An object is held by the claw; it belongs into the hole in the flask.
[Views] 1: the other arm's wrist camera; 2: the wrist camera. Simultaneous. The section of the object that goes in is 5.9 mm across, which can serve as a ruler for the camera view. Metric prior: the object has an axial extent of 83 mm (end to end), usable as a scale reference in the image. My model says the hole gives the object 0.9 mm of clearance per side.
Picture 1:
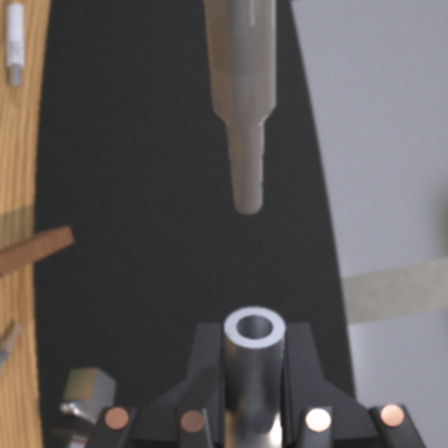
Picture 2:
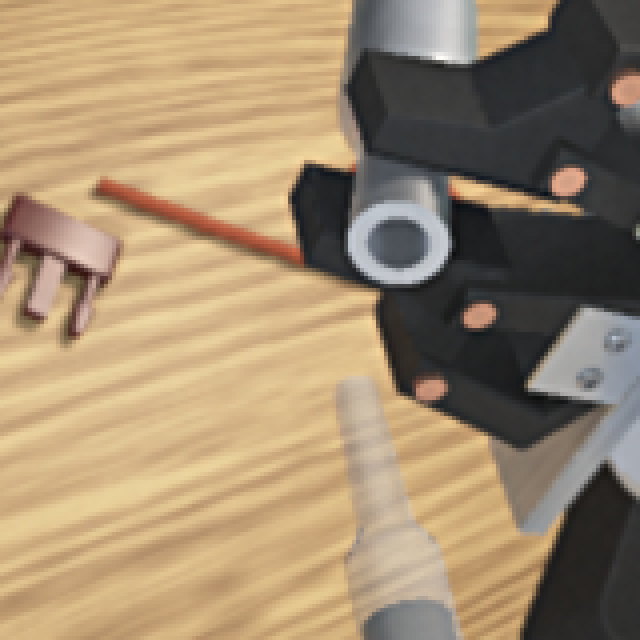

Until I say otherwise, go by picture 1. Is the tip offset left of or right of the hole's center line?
Left

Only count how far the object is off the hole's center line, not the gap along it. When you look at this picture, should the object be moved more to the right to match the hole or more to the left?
right

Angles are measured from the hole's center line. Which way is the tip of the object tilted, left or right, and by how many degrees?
Right, 2 degrees

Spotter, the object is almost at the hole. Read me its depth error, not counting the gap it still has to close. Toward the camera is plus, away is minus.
-3 mm

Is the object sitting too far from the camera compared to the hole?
Yes

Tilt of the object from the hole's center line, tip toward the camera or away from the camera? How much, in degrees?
15 degrees away

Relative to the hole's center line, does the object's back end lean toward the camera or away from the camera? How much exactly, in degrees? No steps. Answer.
15 degrees toward
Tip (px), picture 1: (248, 205)
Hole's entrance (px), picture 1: (254, 326)
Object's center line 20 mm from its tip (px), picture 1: (244, 112)
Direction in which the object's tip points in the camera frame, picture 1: [0.04, 0.72, 0.69]
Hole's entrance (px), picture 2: (398, 243)
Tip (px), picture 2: (355, 389)
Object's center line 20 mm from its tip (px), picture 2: (389, 544)
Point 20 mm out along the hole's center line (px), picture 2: (391, 348)
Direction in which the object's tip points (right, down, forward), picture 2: [-0.22, -0.78, 0.59]
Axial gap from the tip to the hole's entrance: 27 mm
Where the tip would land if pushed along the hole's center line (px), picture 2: (368, 243)
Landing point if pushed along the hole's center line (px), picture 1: (246, 316)
